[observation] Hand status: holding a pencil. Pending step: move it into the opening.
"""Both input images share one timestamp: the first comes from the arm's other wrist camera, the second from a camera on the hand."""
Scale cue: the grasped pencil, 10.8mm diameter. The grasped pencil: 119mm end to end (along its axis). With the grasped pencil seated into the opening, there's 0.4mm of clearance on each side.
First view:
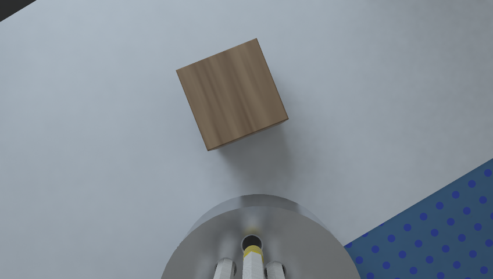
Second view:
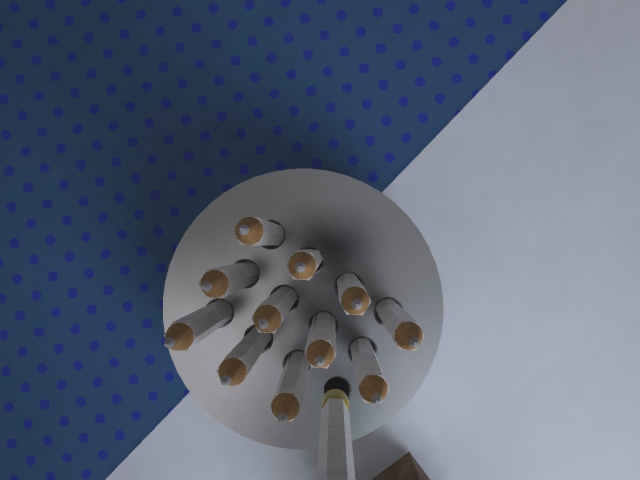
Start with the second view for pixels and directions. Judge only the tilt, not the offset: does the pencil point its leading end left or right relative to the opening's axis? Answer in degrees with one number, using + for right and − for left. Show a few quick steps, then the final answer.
Leading end at x=335, y=401
50 mm back along its center line: x=335, y=448
If it were straight, that would be at x=336, y=449
The difference has a component of 0.7 px left
At about 3.16 px/mm, that's 0.7 / 3.16 = 0.2 mm
Its tail end leans asin(0.2 / 50) = 0° that way
=> 0
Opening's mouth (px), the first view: x=251, y=245
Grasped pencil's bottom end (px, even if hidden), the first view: x=253, y=254
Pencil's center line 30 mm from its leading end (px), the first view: x=253, y=273
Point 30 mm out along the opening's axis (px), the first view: x=251, y=261
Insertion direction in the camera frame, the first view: [0.01, 0.01, 1.00]
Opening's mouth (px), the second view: x=336, y=390
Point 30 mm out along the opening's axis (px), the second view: x=337, y=412
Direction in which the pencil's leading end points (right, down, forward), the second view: [0.02, 0.01, 1.00]
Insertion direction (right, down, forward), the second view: [0.01, 0.01, 1.00]
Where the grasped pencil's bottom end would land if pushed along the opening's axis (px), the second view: x=335, y=390
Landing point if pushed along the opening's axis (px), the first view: x=253, y=246
